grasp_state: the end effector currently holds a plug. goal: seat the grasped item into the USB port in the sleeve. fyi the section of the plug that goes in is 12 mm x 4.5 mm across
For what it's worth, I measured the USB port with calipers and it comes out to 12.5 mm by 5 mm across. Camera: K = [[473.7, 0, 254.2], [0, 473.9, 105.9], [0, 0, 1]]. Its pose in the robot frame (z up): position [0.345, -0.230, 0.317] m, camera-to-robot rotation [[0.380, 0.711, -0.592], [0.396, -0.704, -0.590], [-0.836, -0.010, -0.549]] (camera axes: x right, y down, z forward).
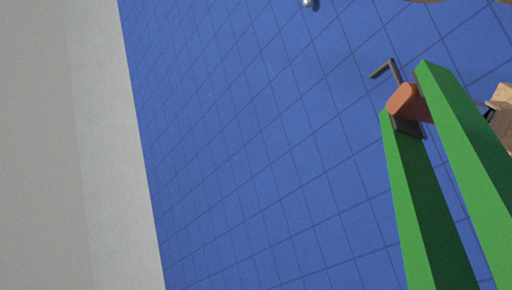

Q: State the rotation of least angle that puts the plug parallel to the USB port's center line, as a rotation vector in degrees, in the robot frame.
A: [3, 8, 0]

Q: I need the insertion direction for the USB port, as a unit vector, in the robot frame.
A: [0.00, 0.00, -1.00]

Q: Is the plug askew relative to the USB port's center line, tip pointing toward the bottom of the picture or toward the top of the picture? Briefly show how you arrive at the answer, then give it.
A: Tip at (476, 115)
30 mm back along its center line: (427, 104)
If it were straight, that would be at (430, 115)
The difference has a component of 10.6 px toward the top of the picture
At about 2.61 px/mm, that's 10.6 / 2.61 = 4.1 mm
Its tail end leans asin(4.1 / 30) = 8° that way, so its tip points toward the bottom of the picture
Final answer: down

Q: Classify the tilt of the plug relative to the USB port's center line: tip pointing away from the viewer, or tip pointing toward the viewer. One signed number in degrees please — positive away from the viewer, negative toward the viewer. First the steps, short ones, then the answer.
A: If it were straight, the plug would be seen about 32° from end-on
It's seen about 36° from end-on
Its tail end leans 36 - 32 = 4° away from the viewer, so its tip points toward the viewer
Final answer: -4

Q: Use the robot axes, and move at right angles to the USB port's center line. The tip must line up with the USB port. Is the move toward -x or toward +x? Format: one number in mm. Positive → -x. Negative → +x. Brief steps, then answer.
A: Move toward the bottom of the picture ≈ 2.2 mm, along [0.73, -0.69, 0.00]
Move away from the viewer ≈ 0.1 mm, along [-0.69, -0.73, 0.00]
x: 2.2 × 0.73 + 0.1 × -0.69 = 1.5 mm
Final answer: -1.5

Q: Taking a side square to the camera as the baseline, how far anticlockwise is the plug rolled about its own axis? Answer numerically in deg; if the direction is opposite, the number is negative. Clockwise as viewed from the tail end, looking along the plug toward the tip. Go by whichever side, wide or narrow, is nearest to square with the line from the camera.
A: -35

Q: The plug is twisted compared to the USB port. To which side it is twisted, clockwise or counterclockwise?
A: Clockwise

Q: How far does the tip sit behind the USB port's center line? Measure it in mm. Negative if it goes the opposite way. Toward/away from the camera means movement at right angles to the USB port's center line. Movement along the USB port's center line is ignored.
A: -0.1
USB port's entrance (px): (484, 120)
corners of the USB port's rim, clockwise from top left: (486, 104), (496, 110), (482, 135), (472, 129)
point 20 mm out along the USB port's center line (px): (455, 120)
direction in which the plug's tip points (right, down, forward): [0.86, 0.14, 0.49]
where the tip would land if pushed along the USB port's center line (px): (484, 115)
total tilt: 8°
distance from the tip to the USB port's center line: 2.2 mm
